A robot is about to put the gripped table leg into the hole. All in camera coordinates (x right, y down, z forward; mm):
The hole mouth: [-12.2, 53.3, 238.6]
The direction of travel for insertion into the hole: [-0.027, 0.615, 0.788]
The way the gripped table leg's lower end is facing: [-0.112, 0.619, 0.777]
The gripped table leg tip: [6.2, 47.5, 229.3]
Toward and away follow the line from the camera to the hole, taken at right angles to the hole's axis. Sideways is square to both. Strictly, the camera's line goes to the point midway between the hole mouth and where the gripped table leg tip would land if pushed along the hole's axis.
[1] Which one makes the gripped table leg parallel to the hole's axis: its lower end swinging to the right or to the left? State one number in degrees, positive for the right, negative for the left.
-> 5
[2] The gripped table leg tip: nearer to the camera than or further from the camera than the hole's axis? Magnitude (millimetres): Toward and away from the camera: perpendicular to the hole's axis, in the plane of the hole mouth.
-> Nearer, 0.7 mm
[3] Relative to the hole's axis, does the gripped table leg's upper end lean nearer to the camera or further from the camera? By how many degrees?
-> Further, 1 degree
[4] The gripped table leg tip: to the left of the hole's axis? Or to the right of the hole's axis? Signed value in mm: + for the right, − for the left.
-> 18.1
